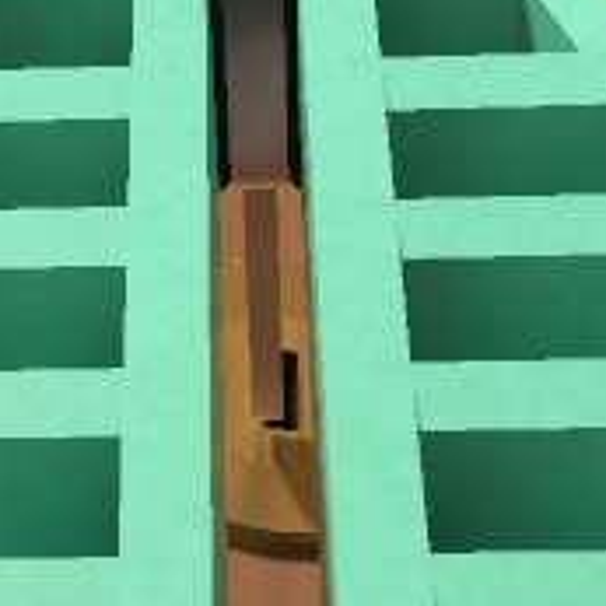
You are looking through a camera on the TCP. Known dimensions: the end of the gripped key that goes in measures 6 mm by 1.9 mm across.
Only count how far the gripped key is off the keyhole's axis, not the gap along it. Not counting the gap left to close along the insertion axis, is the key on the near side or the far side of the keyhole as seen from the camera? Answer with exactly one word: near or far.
near

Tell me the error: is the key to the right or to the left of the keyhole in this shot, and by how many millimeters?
To the left, 0.6 millimeters

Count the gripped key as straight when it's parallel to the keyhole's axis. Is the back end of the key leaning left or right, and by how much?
Left, 7°

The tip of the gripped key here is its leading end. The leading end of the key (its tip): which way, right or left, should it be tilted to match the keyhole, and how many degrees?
Left, 7°

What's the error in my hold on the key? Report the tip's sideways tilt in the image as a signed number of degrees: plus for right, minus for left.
7°
